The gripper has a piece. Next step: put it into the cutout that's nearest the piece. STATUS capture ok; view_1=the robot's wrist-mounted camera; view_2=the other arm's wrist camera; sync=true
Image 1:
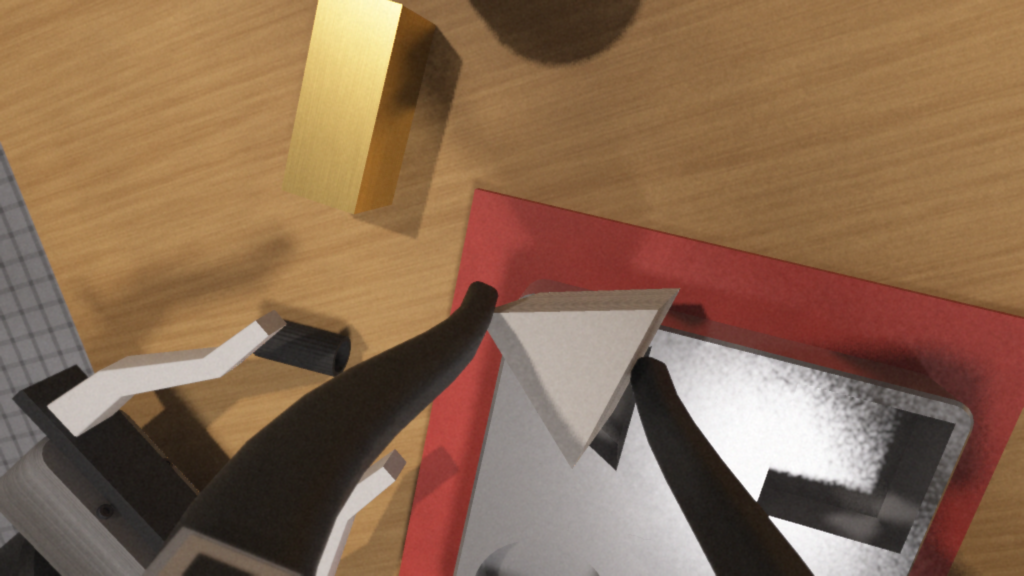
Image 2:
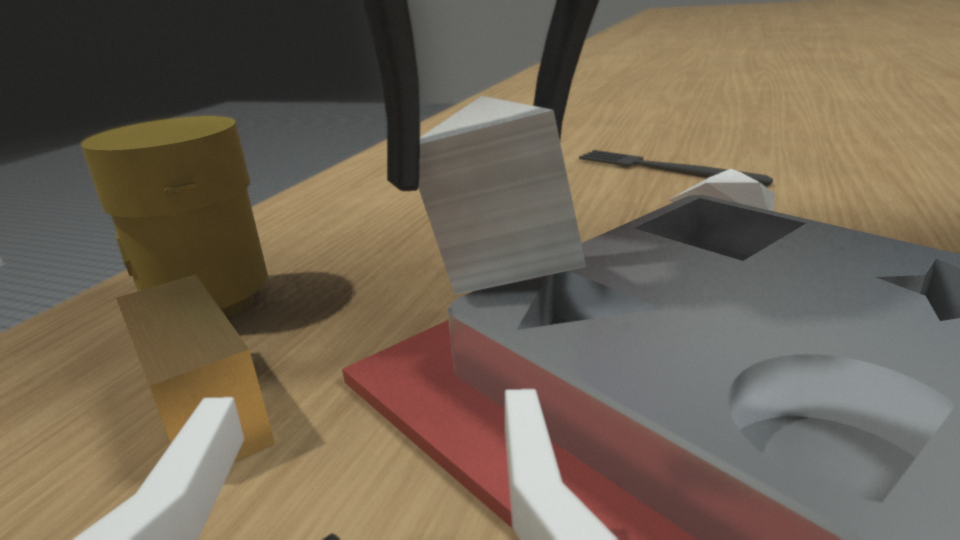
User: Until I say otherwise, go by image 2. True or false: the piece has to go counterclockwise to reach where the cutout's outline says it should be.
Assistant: True.
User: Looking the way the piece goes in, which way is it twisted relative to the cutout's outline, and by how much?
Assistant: Clockwise, 12°
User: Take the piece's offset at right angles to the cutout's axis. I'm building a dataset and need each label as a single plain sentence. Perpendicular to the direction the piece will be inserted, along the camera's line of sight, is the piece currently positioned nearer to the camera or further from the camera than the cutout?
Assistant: It is positioned further from the camera.
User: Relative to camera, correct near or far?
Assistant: Near
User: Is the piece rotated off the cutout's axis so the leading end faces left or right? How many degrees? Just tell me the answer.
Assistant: 11° right
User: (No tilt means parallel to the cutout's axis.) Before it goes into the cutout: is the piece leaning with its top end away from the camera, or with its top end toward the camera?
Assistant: toward
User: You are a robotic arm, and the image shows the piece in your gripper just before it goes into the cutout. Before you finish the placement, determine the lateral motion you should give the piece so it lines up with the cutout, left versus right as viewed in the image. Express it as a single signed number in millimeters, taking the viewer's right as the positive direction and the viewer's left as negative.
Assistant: +18 mm
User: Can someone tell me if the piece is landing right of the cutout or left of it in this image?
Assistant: It's landing left of it.
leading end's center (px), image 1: (609, 330)
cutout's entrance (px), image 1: (594, 399)
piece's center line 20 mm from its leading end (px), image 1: (594, 342)
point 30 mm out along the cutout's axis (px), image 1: (587, 442)
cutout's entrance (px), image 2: (576, 298)
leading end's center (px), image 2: (518, 262)
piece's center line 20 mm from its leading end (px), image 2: (503, 207)
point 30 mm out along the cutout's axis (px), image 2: (576, 204)
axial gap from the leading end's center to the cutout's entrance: 0.5 cm
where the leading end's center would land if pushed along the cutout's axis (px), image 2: (519, 275)
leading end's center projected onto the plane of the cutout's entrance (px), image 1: (610, 326)
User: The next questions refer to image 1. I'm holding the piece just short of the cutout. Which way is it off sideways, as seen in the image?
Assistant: Right.
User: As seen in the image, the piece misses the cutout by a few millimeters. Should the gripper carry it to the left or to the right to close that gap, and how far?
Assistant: To the left, 2 mm
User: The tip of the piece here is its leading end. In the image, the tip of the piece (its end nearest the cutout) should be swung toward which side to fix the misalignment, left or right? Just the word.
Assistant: left
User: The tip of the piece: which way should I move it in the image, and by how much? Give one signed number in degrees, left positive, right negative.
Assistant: 10°
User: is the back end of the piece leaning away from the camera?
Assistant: no
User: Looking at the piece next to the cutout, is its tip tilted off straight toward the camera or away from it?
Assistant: Its tip is tilted off away from the camera.
